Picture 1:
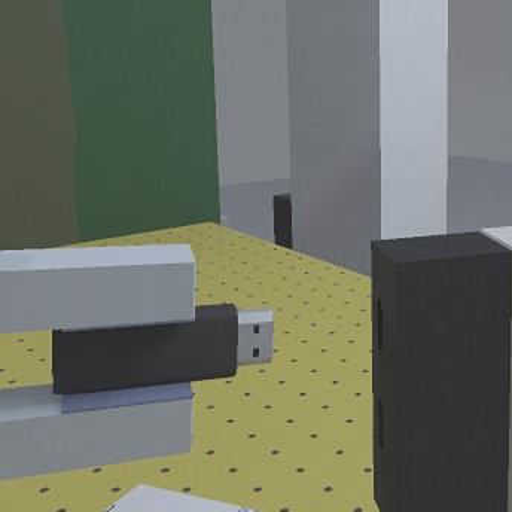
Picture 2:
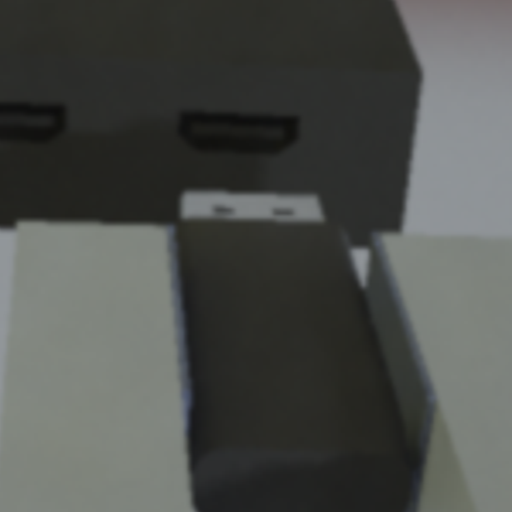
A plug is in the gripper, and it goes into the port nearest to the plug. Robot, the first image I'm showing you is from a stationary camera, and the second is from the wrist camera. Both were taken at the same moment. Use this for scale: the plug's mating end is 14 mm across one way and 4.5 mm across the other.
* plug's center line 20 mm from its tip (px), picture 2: x=265, y=306
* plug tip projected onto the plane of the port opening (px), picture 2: x=240, y=116
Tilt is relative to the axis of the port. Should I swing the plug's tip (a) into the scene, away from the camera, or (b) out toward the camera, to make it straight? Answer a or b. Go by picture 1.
b
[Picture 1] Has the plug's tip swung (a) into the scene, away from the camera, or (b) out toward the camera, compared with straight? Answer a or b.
a
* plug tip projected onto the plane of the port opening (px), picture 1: x=377, y=322
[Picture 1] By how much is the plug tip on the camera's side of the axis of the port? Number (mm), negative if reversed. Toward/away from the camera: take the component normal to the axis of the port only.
-2.0
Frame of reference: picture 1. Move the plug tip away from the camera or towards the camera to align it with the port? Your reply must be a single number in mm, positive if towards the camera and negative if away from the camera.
2.0
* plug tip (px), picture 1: x=272, y=336
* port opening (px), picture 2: x=237, y=133
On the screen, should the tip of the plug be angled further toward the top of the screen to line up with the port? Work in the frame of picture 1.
Yes
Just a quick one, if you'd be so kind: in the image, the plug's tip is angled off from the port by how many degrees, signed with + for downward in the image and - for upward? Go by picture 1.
+2°
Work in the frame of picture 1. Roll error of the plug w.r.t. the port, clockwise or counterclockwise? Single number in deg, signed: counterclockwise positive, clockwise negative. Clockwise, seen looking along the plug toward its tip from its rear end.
0
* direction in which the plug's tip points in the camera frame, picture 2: [0.02, -0.46, 0.89]
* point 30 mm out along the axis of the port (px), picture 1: x=265, y=341
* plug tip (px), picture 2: x=248, y=212
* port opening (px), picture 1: x=380, y=325
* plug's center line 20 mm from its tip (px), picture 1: x=189, y=344
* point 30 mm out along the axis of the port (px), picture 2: x=245, y=239
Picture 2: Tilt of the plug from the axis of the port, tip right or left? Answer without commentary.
left
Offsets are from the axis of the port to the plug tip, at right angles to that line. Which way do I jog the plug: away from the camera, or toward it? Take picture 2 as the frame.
away
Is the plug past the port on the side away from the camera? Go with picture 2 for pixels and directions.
No
